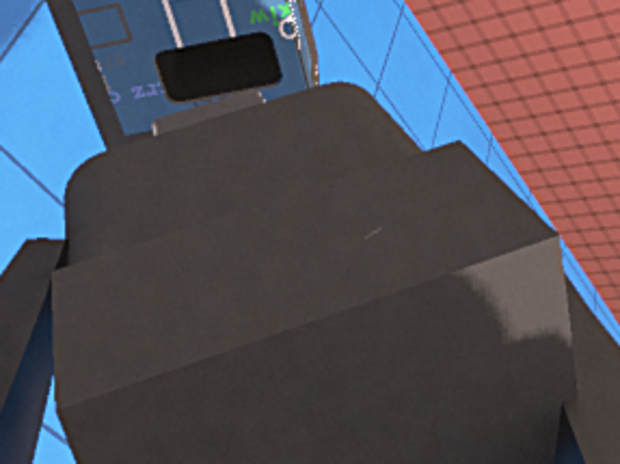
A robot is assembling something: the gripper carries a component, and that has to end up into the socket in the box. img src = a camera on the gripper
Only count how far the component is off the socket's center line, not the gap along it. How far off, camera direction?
2.5 mm too far from the camera.
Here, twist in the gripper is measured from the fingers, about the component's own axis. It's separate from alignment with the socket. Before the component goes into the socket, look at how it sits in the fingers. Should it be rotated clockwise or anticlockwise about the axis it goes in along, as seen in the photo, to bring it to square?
It should be rotated clockwise.
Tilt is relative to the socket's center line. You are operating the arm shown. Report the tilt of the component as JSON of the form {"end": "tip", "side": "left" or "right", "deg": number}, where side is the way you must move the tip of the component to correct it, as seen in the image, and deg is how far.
{"end": "tip", "side": "right", "deg": 13}
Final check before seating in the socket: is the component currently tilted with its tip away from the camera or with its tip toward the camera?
It is tilted with its tip 13° away from the camera.
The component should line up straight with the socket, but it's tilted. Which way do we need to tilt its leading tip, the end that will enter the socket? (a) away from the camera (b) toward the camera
b
